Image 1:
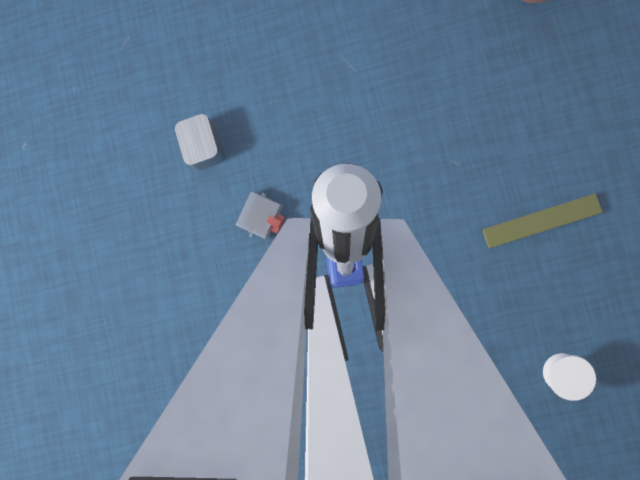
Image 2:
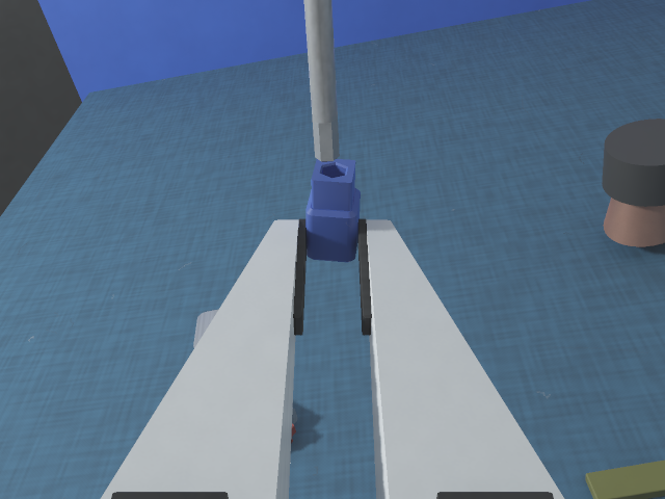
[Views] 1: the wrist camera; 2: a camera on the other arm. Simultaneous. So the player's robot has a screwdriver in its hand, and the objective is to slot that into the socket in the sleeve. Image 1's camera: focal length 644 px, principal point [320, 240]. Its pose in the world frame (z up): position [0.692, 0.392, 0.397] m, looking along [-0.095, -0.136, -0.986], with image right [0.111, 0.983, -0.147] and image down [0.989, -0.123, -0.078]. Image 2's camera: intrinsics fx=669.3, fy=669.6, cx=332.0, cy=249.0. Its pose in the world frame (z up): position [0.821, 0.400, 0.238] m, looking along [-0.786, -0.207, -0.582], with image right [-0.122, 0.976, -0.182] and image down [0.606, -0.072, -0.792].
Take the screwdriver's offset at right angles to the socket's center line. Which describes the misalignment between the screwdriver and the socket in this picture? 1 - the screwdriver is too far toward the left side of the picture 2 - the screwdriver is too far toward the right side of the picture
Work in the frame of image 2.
1
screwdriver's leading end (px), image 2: [327, 158]
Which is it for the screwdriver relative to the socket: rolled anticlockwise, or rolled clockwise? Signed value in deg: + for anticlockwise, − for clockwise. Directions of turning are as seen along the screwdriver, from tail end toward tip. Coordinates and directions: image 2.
-23
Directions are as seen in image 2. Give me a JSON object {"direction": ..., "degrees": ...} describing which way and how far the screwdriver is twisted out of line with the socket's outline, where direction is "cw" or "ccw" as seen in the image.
{"direction": "cw", "degrees": 23}
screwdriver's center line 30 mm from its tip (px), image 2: [319, 30]
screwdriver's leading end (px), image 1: [345, 268]
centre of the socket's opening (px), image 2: [333, 169]
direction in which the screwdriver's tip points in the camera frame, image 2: [0.05, 0.85, 0.53]
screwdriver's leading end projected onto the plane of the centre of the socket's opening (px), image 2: [327, 171]
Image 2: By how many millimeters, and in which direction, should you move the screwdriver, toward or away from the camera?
0.7 mm away from the camera
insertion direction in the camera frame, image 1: [-0.04, 0.10, 0.99]
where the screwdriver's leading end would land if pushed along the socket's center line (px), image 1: [344, 269]
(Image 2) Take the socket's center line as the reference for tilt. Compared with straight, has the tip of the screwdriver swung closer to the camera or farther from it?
closer
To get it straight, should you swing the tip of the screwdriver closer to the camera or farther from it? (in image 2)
farther
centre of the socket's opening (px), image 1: [348, 266]
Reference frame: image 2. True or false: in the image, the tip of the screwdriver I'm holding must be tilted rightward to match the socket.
False
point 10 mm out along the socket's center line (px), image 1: [350, 264]
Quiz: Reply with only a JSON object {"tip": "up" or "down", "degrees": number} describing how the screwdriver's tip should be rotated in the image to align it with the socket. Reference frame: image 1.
{"tip": "up", "degrees": 5}
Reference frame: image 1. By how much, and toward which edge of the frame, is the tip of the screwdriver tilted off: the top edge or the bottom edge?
5° toward the bottom edge
